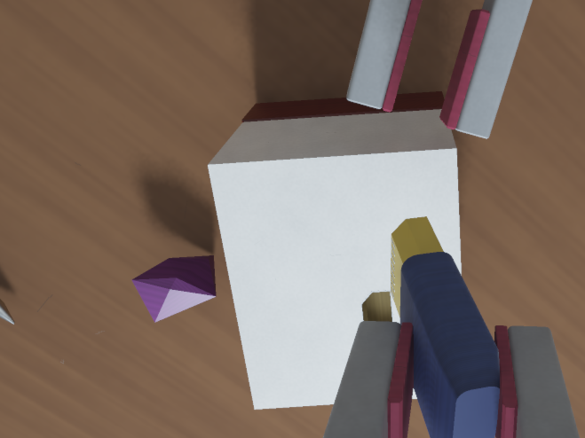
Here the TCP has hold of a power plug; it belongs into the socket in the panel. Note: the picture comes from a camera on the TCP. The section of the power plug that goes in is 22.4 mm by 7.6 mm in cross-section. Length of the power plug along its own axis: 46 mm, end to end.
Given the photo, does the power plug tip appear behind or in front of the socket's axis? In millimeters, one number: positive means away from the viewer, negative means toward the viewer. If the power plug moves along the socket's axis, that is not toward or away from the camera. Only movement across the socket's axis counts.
-35.6

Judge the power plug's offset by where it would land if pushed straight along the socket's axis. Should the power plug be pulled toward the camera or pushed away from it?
pushed

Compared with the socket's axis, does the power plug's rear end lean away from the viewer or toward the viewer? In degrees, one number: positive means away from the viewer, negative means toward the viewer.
11

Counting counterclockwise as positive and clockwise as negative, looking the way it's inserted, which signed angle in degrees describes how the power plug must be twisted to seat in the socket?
4°

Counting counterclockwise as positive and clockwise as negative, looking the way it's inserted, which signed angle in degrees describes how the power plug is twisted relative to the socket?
-4°

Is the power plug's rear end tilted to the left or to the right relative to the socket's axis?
Right

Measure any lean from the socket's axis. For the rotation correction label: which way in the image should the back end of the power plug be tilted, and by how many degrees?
Left, 13°

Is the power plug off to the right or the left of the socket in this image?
The right

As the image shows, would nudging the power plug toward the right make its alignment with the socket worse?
Yes

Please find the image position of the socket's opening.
(378, 328)

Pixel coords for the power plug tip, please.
(407, 260)

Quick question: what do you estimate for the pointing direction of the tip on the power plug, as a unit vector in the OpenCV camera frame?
[-0.25, -0.56, 0.79]

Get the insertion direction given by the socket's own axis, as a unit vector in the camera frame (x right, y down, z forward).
[-0.03, -0.40, 0.92]

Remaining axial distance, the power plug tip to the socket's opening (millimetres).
30.0 mm

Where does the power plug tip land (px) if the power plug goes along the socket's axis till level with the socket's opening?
(405, 209)

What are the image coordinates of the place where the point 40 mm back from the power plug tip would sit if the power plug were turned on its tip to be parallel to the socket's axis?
(411, 367)

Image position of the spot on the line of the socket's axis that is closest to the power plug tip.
(375, 394)
